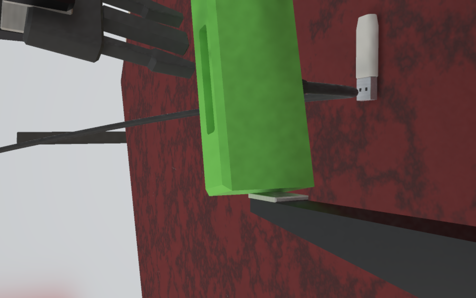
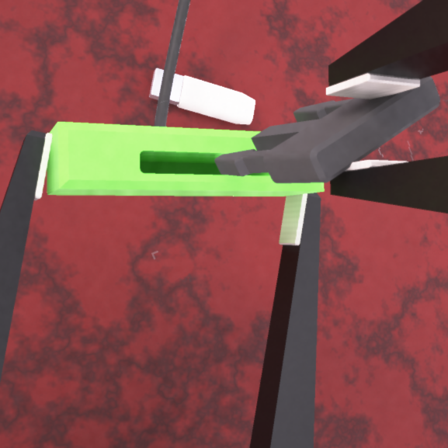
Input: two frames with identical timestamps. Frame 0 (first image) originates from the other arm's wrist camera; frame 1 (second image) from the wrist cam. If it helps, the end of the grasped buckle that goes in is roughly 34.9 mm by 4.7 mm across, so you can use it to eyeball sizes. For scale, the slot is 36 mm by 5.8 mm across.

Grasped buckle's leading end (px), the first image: (185, 44)
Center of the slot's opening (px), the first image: (206, 79)
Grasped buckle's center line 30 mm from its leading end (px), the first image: (96, 15)
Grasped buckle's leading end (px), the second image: (263, 140)
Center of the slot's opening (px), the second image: (208, 163)
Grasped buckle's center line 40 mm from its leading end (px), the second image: (356, 129)
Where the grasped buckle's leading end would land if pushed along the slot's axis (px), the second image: (258, 141)
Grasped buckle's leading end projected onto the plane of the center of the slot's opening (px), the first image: (195, 45)
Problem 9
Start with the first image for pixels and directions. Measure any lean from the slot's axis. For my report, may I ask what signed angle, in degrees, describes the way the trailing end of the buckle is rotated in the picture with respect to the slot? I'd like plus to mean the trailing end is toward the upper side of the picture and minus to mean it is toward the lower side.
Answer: +10°
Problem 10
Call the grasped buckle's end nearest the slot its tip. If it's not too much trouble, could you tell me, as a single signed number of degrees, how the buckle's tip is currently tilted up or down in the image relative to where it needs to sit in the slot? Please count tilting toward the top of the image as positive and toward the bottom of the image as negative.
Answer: -10°
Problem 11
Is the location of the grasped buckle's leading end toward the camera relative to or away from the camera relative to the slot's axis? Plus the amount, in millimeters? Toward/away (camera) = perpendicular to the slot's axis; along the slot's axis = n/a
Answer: Away, 11.4 mm
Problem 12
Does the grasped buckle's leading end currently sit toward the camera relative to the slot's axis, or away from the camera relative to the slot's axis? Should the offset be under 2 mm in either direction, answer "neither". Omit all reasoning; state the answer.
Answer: Away
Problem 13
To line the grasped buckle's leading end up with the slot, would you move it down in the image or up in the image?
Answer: Down
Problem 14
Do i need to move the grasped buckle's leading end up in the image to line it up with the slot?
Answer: No
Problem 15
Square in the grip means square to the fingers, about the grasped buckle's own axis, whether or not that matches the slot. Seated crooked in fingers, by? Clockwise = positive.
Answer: -30°
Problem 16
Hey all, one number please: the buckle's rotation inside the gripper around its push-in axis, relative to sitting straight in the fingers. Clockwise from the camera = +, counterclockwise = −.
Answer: -30°
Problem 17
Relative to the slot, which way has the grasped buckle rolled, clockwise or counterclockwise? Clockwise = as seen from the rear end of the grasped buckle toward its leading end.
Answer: Counterclockwise
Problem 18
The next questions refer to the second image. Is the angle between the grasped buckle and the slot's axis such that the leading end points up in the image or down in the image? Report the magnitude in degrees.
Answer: Up, 6°
